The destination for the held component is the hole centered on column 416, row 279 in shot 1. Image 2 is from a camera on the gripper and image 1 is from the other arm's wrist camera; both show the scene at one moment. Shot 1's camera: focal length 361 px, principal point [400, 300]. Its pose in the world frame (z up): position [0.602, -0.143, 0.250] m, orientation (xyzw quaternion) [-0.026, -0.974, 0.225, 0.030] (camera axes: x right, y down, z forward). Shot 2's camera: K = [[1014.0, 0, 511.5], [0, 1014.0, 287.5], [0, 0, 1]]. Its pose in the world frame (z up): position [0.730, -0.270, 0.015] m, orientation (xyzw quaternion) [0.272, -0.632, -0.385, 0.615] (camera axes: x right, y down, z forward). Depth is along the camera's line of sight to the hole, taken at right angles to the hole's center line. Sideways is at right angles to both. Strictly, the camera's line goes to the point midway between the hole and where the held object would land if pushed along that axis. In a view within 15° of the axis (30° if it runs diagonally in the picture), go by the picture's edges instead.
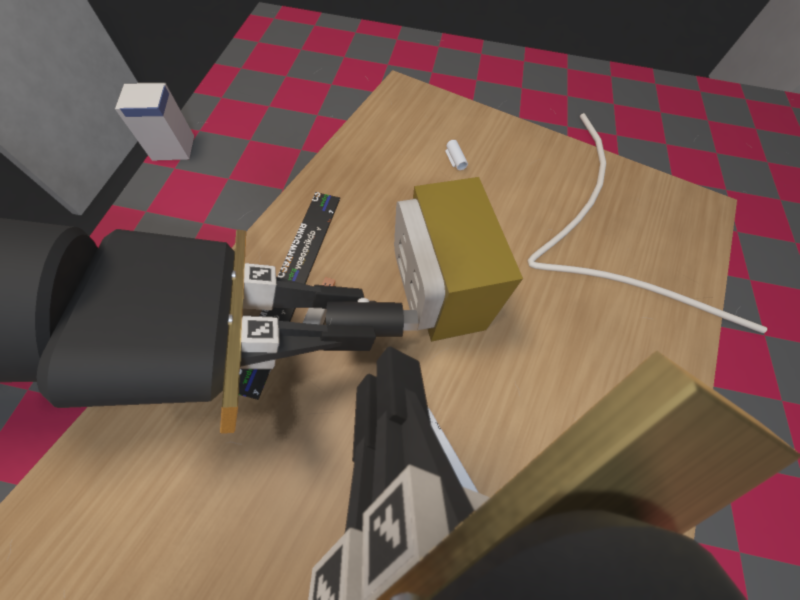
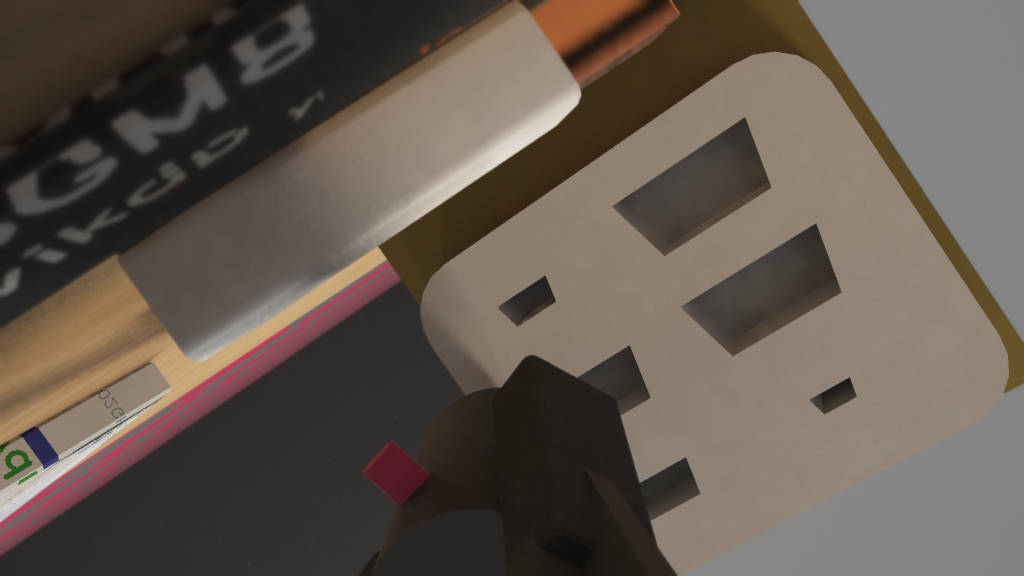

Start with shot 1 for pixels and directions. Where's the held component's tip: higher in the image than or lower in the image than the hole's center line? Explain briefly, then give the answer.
Tip at [417, 319], hole at [416, 279]
Gap along the axis ≈ 1.8 mm
Pushed straight in, it lands at [419, 318]
Its miss has a component of 39.9 px toward the bottom of the picture
Scale that way ≈ 1.63 px/mm
Offset = 39.9 / 1.63 = 24.5 mm
=> lower
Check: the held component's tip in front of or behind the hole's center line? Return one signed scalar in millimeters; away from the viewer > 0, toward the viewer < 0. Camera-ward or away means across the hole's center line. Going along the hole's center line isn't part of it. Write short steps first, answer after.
Shot 1: tip at [417, 319], hole at [416, 279]
Shot 2: tip at [492, 435], hole at [660, 493]
Let g be the gap along the axis, d the offset away from shot 1's camera, and s the offset downward in shot 1
s ≈ 24.5 mm
In shot 1 it looks 4.0 mm out along the axis: 0.98 g + 0.2 d - 0.01 s = 4.0
In shot 2 it looks -2.3 mm out along the axis: 0.42 g - 0.85 d + 0.32 s = -2.3
Solving: g = 1.7 mm, d = 12.8 mm
=> 12.8
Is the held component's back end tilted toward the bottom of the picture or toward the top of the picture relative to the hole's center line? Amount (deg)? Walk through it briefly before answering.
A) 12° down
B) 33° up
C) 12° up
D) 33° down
Tip at [417, 319]
50 mm back along its center line: [336, 318]
If it were straight, that would be at [338, 335]
The difference has a component of 16.3 px toward the top of the picture
At about 1.63 px/mm, that's 16.3 / 1.63 = 10.0 mm
Its back end leans asin(10.0 / 50) = 12° that way, so its tip points toward the bottom of the picture
=> C
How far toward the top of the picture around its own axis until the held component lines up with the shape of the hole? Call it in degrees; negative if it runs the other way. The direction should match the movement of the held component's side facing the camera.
-12
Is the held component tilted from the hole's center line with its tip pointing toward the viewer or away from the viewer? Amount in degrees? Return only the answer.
toward, 1°
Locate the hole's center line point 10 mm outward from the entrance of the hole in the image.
[400, 282]
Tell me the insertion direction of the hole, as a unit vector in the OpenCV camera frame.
[0.97, -0.19, 0.14]
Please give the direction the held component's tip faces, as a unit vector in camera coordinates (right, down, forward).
[0.99, 0.01, 0.12]
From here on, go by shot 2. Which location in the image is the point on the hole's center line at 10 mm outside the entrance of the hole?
[654, 521]
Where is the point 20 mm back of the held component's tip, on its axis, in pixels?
[483, 480]
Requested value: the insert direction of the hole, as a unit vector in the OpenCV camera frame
[0.23, -0.22, 0.95]
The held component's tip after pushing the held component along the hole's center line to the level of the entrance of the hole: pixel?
[495, 431]
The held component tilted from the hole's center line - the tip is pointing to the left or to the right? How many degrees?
left, 9°
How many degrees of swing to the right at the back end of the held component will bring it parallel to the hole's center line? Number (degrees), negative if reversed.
-9
